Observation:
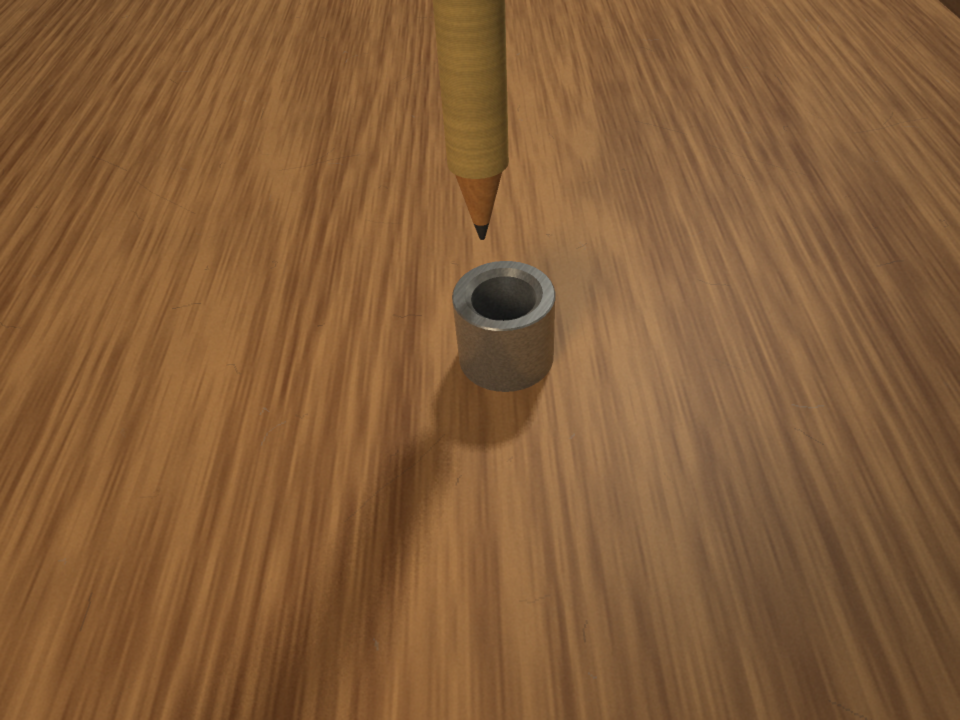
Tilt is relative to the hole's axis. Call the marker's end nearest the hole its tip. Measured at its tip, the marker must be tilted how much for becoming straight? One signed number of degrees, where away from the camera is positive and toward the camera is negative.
+2.4°

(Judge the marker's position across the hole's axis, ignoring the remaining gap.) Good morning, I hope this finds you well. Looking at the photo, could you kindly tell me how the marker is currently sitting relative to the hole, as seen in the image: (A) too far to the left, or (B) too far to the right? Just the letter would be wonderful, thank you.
A

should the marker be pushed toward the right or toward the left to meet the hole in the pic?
toward the right

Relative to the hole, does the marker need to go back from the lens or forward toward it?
Forward toward the lens, 8 mm.

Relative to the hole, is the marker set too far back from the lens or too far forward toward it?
Too far back from the lens, 8 mm.
